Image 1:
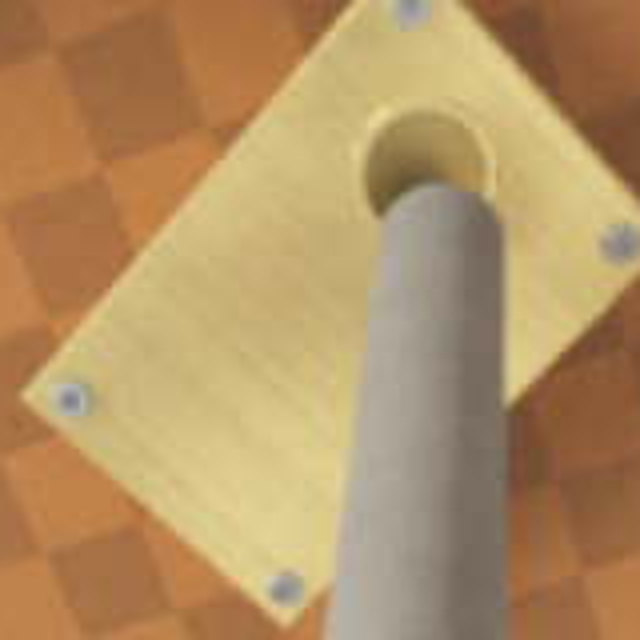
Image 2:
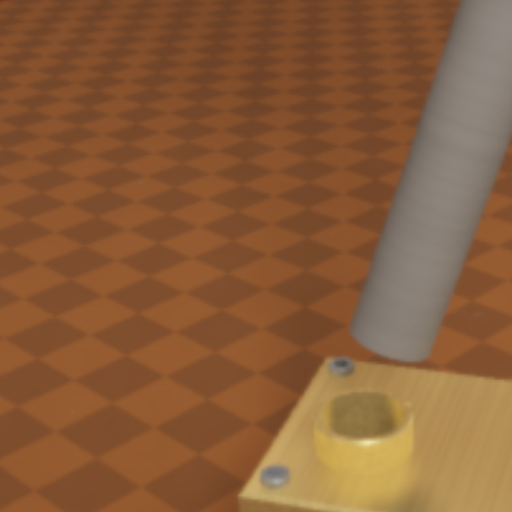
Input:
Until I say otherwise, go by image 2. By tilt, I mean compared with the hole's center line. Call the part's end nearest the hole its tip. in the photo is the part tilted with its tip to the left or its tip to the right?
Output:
left
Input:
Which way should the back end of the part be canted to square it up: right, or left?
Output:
It should be canted left.
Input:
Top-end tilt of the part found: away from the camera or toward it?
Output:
The top end is tilted 5° away from the camera.
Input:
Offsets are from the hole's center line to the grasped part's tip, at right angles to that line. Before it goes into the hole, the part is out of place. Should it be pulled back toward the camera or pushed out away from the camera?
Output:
Pulled back
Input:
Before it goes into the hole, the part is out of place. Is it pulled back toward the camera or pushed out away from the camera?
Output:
Pushed out
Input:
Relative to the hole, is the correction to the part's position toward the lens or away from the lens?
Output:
Toward the lens
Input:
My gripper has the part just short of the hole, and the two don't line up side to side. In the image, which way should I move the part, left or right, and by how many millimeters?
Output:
Left, 5.5 mm
